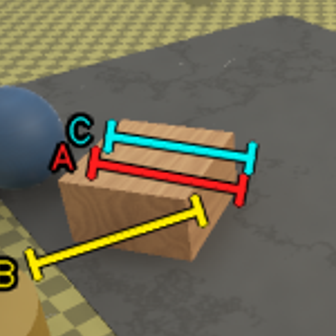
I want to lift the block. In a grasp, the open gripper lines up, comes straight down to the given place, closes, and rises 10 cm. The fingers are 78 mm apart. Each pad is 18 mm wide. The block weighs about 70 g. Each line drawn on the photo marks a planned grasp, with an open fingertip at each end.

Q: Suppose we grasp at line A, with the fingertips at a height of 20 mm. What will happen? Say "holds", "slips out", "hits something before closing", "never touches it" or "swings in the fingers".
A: holds
